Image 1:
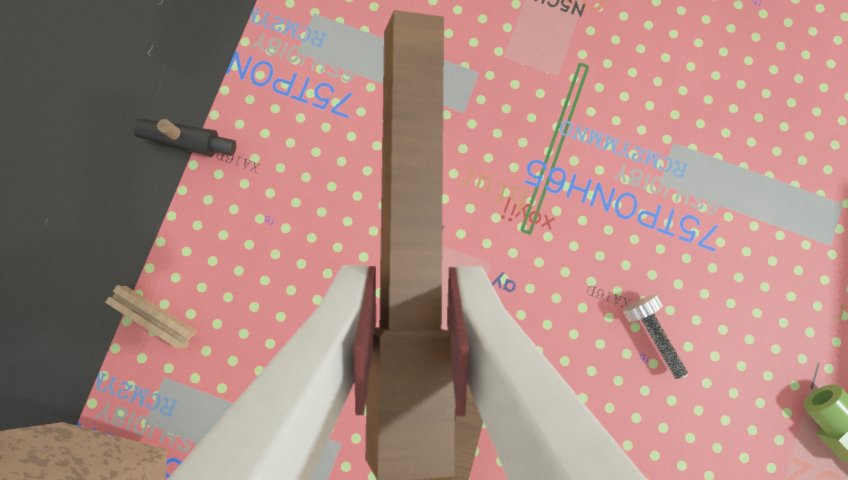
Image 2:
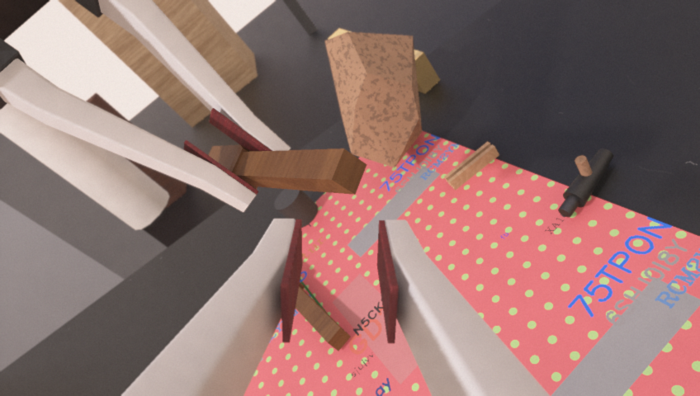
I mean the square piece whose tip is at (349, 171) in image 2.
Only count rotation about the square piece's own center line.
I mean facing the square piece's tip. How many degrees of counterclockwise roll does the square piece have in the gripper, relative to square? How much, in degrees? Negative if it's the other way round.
14

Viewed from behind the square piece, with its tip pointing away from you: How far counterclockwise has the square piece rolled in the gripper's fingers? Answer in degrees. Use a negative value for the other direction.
-14
